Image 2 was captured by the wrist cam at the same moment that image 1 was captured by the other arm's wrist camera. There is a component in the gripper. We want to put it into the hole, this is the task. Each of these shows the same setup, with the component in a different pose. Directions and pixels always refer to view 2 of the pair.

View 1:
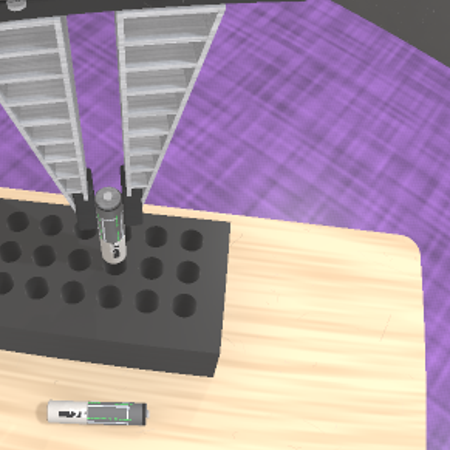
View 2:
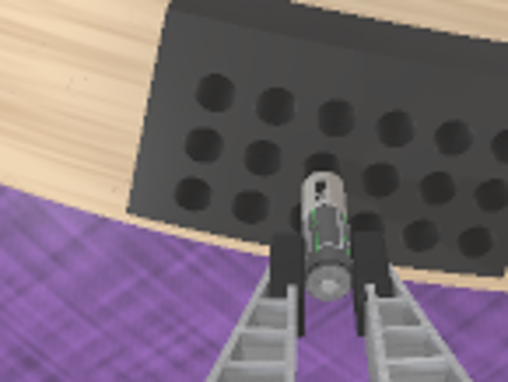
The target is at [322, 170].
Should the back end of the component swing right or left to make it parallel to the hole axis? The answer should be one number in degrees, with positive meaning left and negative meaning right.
0

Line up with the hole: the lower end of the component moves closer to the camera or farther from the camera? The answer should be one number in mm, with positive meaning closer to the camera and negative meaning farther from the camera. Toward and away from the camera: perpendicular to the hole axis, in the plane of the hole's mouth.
0.0

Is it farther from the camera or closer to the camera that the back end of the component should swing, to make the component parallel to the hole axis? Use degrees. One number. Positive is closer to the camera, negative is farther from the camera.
0
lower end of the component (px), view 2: [323, 187]
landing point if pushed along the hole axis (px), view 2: [322, 170]

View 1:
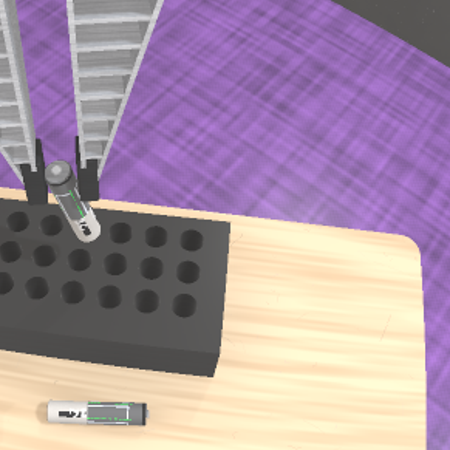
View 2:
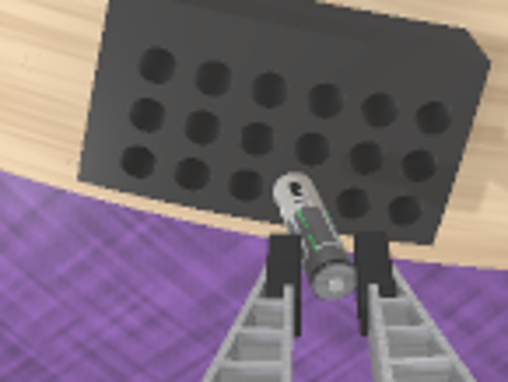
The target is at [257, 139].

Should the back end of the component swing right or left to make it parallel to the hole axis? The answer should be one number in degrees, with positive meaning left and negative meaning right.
+10

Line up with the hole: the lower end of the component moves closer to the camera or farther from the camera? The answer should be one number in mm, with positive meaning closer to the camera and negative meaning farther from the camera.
+1.1

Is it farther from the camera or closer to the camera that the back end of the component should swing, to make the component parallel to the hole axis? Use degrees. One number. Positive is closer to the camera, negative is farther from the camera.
0
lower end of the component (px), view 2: [293, 189]
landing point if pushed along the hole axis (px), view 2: [290, 142]
